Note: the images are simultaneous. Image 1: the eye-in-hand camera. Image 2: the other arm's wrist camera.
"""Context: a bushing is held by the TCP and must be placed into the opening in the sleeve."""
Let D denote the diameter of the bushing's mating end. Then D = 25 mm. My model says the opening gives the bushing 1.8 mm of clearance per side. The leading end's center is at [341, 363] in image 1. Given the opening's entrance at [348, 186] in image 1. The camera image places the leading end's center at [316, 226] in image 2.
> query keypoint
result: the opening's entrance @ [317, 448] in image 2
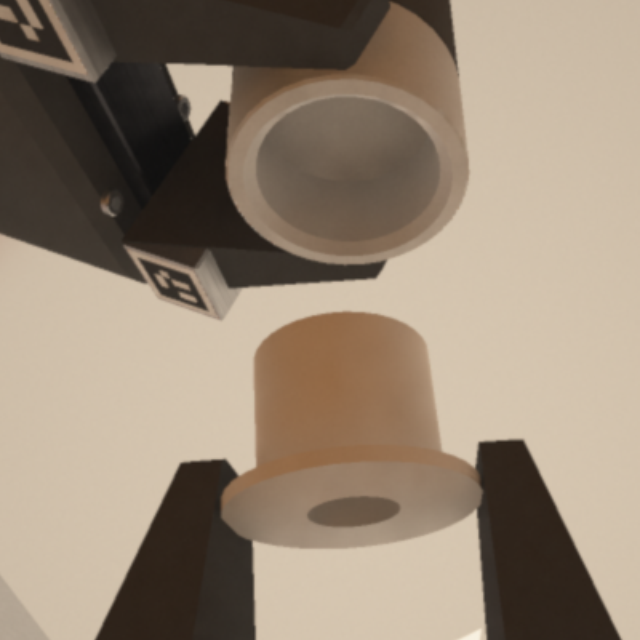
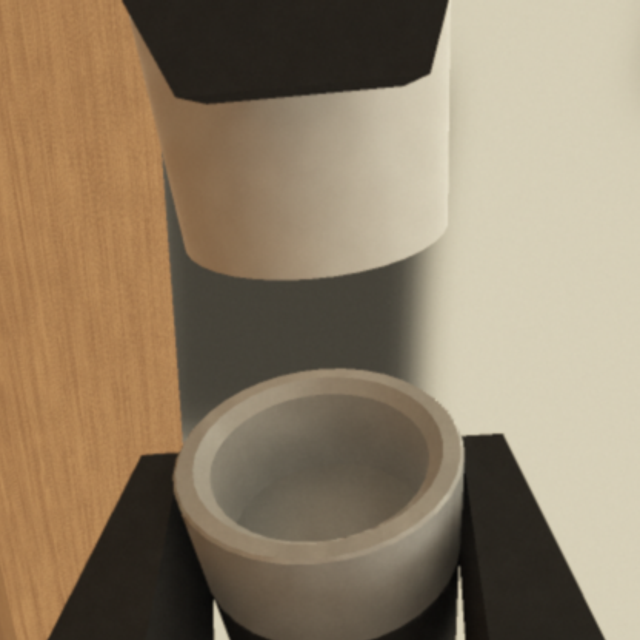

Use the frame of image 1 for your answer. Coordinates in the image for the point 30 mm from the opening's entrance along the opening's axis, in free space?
[352, 352]

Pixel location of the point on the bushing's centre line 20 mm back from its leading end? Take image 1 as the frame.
[352, 494]

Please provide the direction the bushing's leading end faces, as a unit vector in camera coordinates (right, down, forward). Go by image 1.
[-0.10, -0.92, 0.38]

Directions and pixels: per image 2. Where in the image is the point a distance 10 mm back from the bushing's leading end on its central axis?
[302, 109]

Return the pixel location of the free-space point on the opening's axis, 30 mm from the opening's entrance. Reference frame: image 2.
[280, 215]

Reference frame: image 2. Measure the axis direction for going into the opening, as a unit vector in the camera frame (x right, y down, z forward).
[0.08, 0.74, 0.66]

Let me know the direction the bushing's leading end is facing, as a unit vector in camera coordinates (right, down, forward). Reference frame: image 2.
[0.08, 0.78, 0.62]

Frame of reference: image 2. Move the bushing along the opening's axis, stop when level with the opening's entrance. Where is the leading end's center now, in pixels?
[344, 457]

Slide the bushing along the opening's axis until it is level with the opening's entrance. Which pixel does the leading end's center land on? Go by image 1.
[339, 204]

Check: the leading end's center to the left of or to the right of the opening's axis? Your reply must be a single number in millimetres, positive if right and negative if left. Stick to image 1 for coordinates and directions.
-1.6

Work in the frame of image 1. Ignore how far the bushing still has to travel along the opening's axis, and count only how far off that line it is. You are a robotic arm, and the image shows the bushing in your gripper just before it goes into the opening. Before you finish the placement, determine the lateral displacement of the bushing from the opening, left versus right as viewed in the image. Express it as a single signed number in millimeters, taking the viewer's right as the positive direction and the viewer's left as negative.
-1.6 mm

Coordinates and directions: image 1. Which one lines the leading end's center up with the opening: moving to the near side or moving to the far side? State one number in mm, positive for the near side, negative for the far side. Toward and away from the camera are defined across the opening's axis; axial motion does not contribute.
+3.7

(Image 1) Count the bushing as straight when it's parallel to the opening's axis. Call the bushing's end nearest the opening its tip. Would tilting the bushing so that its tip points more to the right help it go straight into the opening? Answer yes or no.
yes

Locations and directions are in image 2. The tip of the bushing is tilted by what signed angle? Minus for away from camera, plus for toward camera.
+3°

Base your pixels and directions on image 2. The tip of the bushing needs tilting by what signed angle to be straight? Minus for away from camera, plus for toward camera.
-3°
